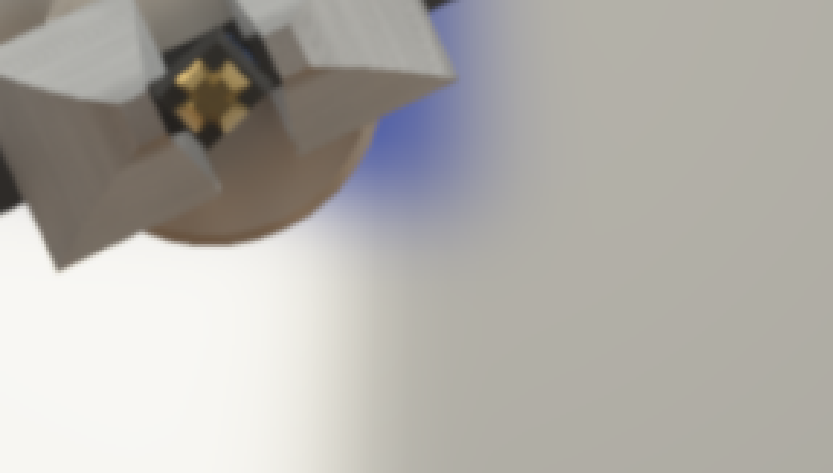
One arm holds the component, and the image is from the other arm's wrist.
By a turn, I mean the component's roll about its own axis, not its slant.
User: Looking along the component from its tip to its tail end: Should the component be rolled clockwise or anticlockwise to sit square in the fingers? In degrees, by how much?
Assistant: Clockwise, 19°

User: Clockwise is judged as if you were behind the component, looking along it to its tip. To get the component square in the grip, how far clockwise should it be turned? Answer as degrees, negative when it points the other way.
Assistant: -19

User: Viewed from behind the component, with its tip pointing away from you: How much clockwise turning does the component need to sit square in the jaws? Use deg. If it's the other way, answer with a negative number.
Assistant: -19

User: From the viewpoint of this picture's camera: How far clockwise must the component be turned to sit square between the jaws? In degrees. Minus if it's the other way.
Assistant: 19
